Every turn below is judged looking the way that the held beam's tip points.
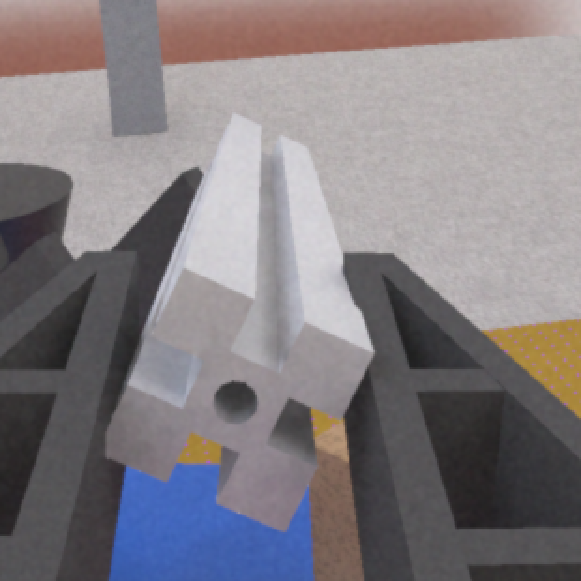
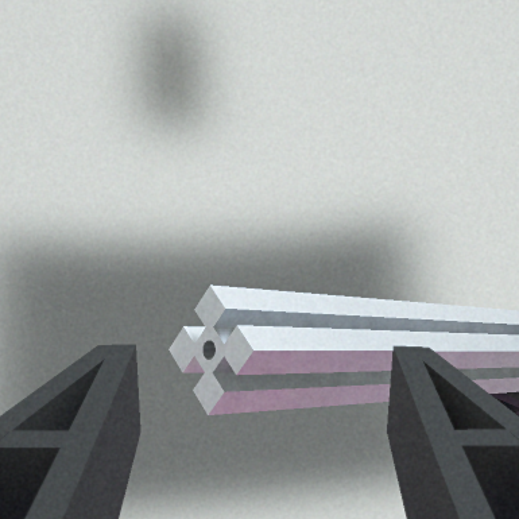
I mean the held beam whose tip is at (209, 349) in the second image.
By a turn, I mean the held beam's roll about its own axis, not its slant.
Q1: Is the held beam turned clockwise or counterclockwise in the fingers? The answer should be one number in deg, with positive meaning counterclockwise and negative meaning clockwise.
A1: -24.4

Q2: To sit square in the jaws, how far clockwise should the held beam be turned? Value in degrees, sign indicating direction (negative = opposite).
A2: -24.4
